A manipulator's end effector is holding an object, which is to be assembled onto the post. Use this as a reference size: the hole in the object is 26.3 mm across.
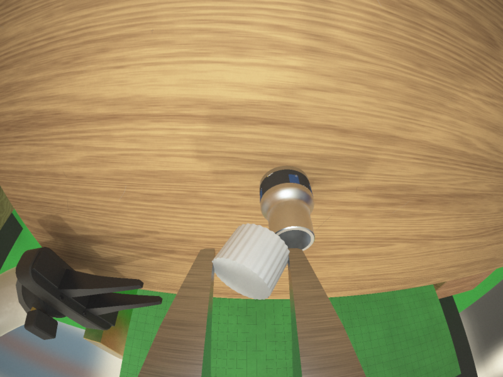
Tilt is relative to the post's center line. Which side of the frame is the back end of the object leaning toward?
Left
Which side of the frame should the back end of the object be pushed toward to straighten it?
Right
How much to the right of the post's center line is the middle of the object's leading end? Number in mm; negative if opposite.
-16.2
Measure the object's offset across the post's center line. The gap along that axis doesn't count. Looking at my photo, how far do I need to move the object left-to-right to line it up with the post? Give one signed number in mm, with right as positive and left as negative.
+16.2 mm
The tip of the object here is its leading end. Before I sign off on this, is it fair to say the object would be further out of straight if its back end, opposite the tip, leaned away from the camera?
No
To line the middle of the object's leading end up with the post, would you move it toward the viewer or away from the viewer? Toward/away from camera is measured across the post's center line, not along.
Away
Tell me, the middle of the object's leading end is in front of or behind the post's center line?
In front
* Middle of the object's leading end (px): (261, 246)
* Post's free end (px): (292, 241)
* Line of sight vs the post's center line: 54°
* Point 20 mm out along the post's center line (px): (296, 273)
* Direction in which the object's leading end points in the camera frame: [0.47, -0.58, 0.67]
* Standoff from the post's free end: 7.4 mm
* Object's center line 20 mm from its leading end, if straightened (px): (262, 281)
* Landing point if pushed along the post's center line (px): (261, 234)
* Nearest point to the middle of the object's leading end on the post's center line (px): (294, 252)
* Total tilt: 28°
